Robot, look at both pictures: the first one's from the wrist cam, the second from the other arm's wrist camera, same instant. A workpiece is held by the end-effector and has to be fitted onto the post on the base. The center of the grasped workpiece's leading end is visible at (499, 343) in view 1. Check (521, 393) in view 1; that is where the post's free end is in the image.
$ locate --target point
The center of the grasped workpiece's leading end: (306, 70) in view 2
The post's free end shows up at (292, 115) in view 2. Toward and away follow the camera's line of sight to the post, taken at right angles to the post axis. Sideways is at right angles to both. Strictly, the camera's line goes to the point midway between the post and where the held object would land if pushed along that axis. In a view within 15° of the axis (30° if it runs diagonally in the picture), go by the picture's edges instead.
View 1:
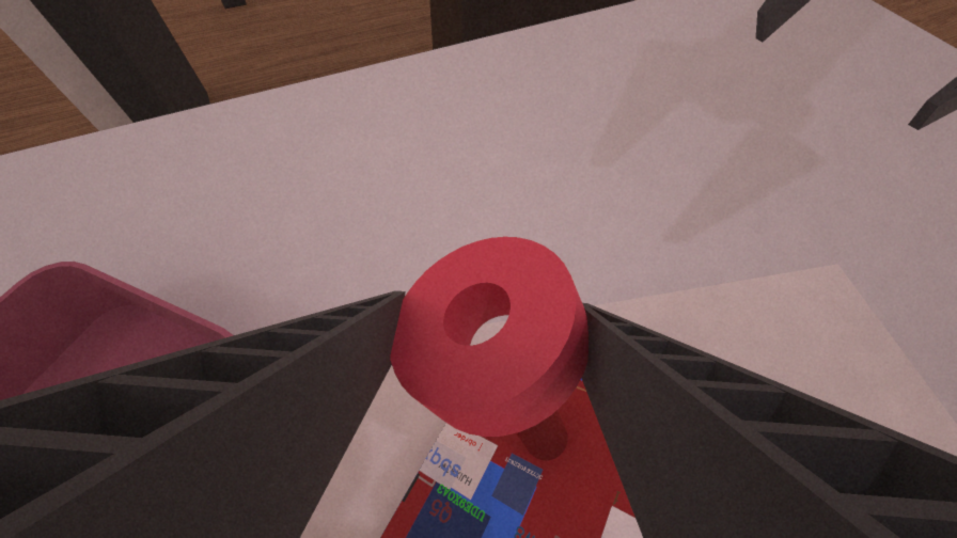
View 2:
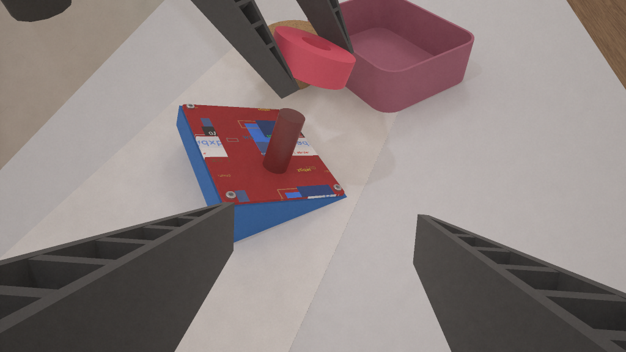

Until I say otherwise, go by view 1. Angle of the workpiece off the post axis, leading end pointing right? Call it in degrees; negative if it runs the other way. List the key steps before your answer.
Leading end at (499, 343)
10 mm back along its center line: (486, 326)
If it were straight, that would be at (490, 325)
The difference has a component of 3.4 px left
At about 3.63 px/mm, that's 3.4 / 3.63 = 0.9 mm
Its rear end leans asin(0.9 / 10) = 5° that way, so its leading end points right
Answer: +5

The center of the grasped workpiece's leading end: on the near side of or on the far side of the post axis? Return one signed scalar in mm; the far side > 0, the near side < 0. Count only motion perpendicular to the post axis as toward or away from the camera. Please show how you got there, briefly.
View 1: leading end at (499, 343), post at (521, 393)
View 2: leading end at (306, 70), post at (292, 115)
Let g be the gap along the axis, d the offset away from view 1's camera, and s the offset to the right in view 1
s ≈ 1.6 mm
In view 1 it looks 14.9 mm out along the axis: 0.46 g + 0.89 d - 0.01 s = 14.9
In view 2 it looks 29.7 mm out along the axis: 0.89 g - 0.02 d - 0.45 s = 29.7
Solving: g = 34.2 mm, d = -0.9 mm
Answer: -0.9
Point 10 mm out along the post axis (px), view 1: (514, 380)
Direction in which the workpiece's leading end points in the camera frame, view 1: [0.40, 0.61, 0.69]
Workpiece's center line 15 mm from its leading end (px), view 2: (314, 47)
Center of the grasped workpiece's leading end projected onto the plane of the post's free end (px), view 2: (290, 116)
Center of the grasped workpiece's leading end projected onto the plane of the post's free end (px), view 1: (526, 393)
